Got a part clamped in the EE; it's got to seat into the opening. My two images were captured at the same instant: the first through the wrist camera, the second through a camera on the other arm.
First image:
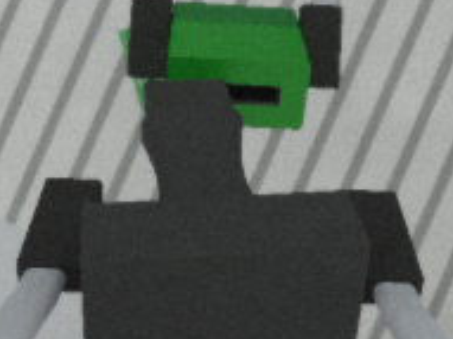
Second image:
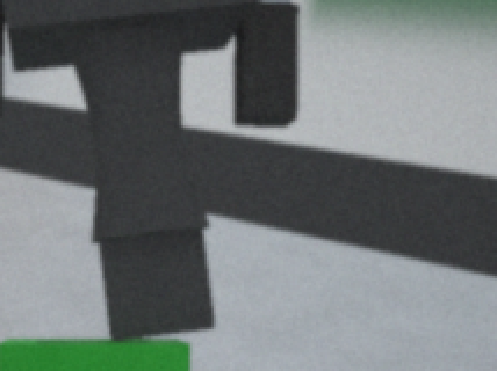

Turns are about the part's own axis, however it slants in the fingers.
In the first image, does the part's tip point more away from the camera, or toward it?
away
